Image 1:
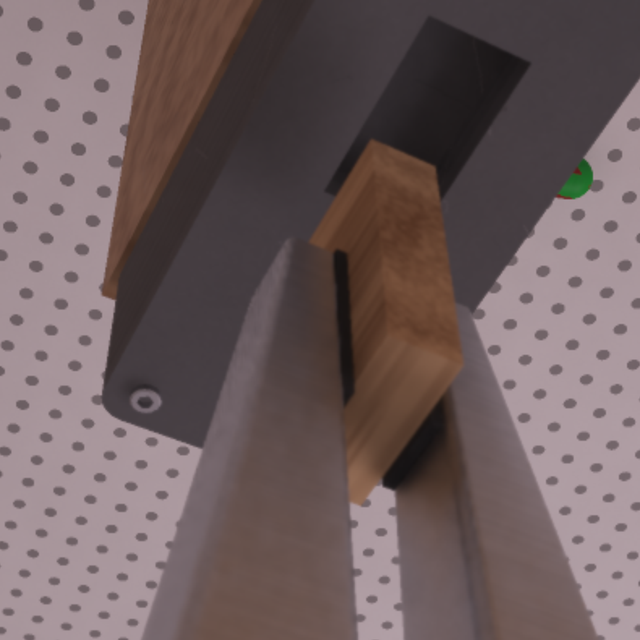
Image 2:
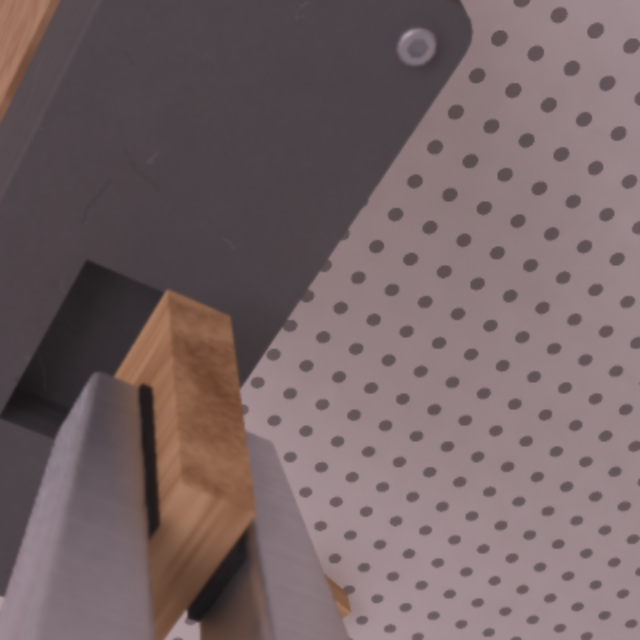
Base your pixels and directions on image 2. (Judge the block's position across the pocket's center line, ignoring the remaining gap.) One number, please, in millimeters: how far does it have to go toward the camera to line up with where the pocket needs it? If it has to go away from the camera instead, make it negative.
-5.7 mm

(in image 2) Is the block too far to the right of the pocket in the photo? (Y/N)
Y

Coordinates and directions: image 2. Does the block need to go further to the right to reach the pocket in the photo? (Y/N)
N

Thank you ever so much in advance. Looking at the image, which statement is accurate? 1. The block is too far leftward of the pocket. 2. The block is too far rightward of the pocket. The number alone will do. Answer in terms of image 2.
2
